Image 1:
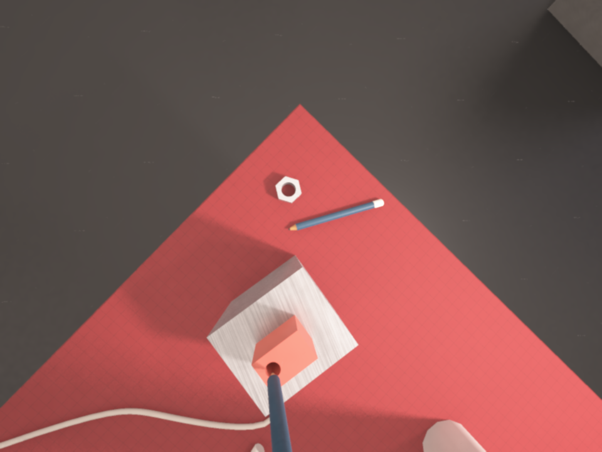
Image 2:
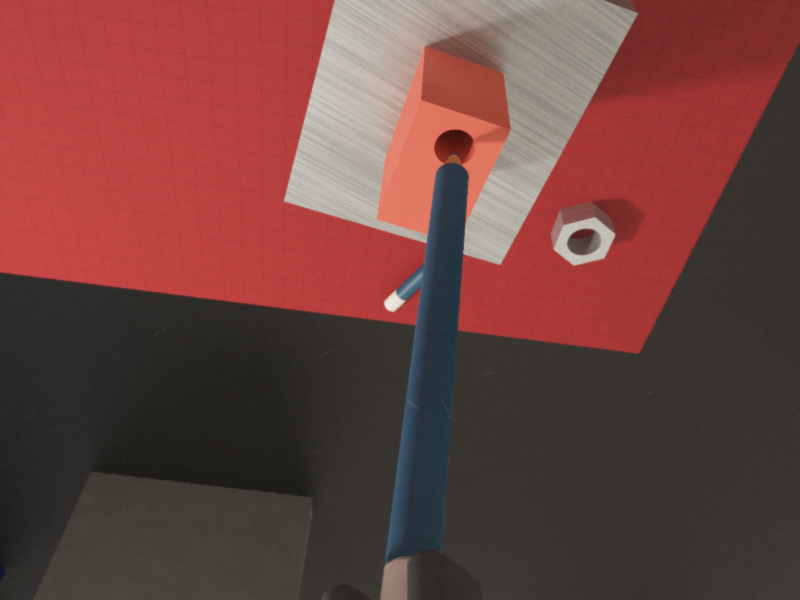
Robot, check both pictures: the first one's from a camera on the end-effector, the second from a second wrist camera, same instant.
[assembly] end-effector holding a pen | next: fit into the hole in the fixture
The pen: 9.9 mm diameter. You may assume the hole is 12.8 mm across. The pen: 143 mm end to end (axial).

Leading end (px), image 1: (272, 373)
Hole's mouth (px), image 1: (272, 369)
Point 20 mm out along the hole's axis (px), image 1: (272, 384)
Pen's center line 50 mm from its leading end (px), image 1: (277, 414)
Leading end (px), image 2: (454, 153)
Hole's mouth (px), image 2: (454, 147)
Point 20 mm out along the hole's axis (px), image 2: (454, 182)
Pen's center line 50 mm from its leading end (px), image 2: (443, 264)
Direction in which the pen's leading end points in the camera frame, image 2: [0.11, -0.71, 0.69]
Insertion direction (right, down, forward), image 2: [0.05, -0.67, 0.74]
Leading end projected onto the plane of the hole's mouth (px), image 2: (454, 146)
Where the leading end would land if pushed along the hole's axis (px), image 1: (272, 370)
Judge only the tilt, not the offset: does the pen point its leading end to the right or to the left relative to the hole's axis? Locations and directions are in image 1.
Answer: Left
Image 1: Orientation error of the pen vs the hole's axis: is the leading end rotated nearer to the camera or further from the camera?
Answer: Further
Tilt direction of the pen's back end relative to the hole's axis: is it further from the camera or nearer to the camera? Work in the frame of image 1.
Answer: Nearer
